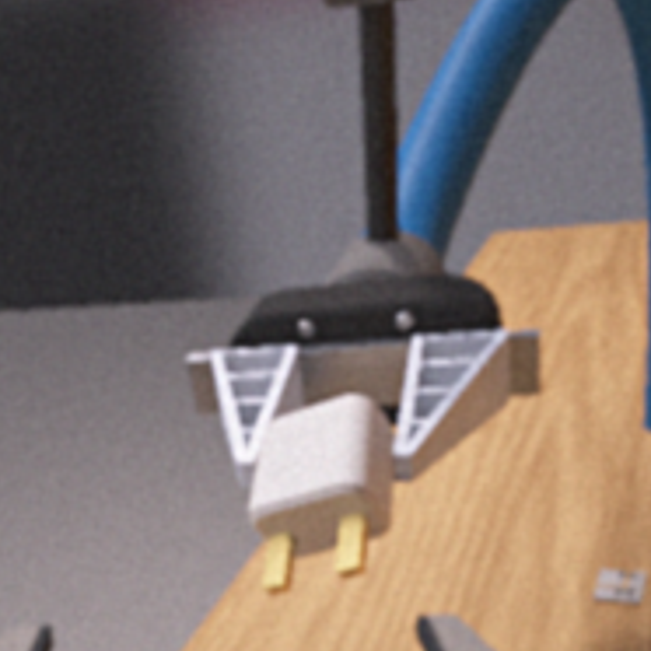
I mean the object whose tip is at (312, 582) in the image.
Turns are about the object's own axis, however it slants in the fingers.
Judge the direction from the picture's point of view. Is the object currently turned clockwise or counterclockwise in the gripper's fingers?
counterclockwise
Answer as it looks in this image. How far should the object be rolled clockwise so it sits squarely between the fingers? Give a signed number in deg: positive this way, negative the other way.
19
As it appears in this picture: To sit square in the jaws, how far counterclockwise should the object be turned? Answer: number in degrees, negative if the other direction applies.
-19
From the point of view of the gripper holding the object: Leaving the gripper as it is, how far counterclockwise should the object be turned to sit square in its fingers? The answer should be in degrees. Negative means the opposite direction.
19
